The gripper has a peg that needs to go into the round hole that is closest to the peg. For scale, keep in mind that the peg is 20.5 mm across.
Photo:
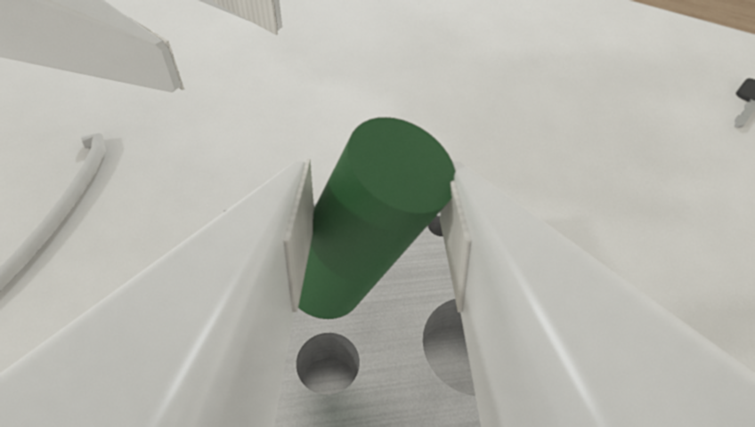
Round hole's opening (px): (328, 362)
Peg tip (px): (324, 279)
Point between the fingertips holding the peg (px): (377, 190)
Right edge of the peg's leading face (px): (363, 282)
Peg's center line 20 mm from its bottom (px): (351, 240)
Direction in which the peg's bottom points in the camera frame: [-0.37, 0.52, 0.77]
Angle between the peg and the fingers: 68°
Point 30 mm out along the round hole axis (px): (326, 323)
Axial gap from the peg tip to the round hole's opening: 52.5 mm
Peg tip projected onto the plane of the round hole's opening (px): (327, 358)

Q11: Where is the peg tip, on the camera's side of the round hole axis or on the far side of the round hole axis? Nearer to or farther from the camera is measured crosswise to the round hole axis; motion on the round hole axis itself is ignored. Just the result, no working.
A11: Far side

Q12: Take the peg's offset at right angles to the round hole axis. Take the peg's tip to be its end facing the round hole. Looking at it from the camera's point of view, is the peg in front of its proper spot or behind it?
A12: behind

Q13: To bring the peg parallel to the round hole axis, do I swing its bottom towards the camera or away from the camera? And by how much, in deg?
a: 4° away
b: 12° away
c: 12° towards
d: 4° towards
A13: d

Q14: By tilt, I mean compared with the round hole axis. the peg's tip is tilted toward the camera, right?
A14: no
